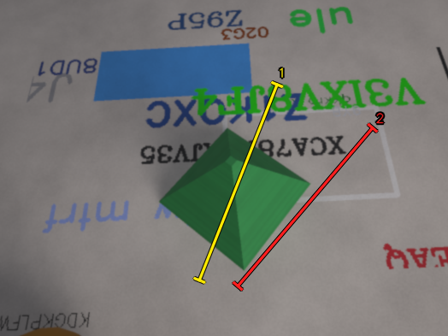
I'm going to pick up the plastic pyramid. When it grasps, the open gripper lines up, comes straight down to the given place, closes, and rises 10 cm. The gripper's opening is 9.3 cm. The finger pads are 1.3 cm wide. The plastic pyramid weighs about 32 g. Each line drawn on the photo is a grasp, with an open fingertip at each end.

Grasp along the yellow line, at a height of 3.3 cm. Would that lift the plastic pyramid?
No.
